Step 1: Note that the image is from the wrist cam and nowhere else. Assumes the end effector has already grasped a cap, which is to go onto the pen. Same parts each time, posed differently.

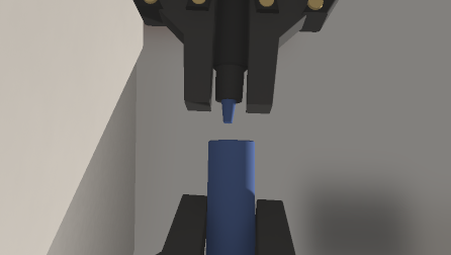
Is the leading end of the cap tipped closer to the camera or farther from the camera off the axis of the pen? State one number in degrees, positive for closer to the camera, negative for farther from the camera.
6

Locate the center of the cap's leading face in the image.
[231, 140]

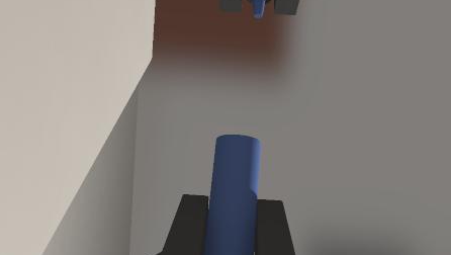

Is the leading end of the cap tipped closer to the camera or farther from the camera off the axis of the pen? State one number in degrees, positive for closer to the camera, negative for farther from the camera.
0

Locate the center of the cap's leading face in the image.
[238, 140]

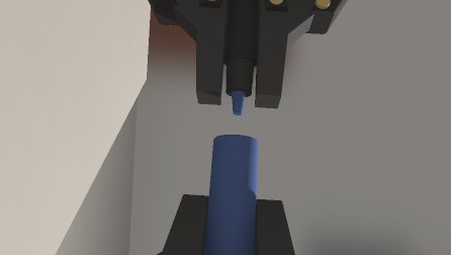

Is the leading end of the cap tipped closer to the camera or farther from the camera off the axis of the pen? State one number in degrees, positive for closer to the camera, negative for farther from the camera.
0

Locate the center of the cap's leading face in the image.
[235, 140]

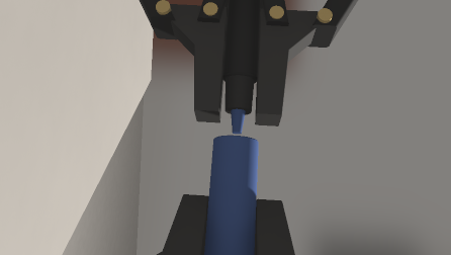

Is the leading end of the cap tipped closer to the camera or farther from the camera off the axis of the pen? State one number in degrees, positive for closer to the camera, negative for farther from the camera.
2

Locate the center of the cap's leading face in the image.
[236, 140]

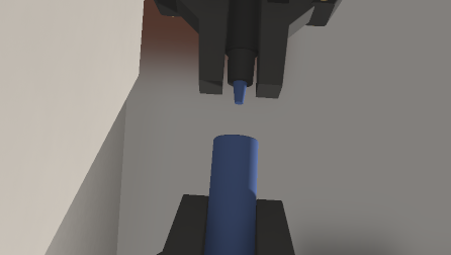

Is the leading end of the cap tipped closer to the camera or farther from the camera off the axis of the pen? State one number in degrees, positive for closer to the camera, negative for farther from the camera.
0

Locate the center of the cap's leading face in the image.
[235, 140]

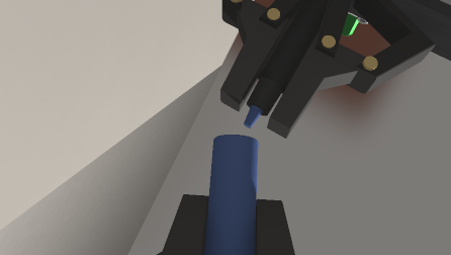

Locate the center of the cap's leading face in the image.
[235, 140]
